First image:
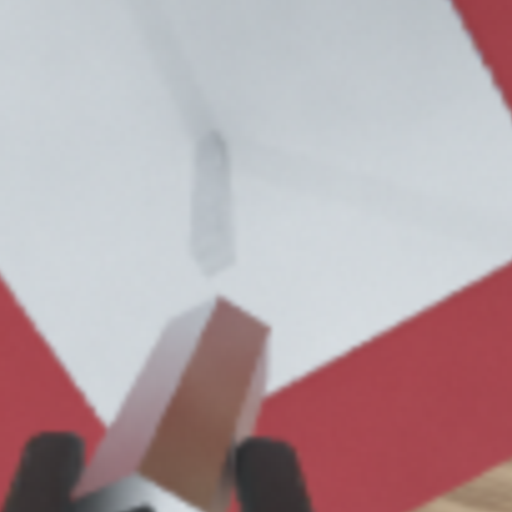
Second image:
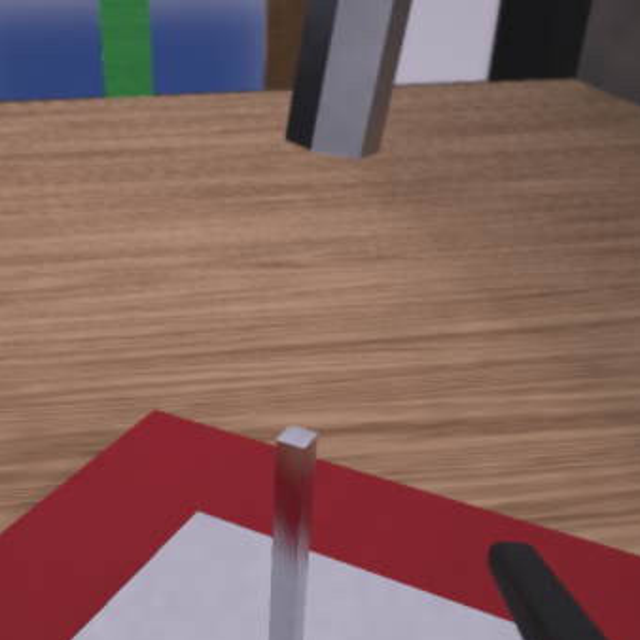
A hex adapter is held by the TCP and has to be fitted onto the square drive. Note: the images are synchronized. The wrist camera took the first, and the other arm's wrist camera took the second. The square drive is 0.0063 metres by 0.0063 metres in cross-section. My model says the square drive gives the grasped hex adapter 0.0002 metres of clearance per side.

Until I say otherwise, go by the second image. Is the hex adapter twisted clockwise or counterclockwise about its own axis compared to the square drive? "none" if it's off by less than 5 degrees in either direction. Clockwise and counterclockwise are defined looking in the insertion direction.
none
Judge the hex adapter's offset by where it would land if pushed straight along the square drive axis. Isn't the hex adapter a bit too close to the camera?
Yes
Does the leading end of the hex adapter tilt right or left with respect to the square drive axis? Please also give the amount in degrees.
8 degrees left
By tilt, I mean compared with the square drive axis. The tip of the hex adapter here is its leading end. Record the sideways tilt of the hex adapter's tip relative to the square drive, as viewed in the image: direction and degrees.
Left, 8°
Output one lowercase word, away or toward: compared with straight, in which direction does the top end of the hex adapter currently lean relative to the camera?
away
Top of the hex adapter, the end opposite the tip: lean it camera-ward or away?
Camera-ward
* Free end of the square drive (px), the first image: (212, 255)
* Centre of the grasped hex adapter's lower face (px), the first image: (219, 349)
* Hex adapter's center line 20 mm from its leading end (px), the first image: (190, 416)
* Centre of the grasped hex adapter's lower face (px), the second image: (331, 148)
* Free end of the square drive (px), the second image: (297, 436)
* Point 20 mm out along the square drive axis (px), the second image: (302, 345)
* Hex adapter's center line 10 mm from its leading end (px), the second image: (344, 78)
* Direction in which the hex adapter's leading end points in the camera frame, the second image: [-0.13, 0.85, 0.51]
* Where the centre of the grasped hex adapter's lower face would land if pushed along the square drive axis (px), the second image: (310, 451)
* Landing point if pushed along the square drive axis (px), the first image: (216, 222)
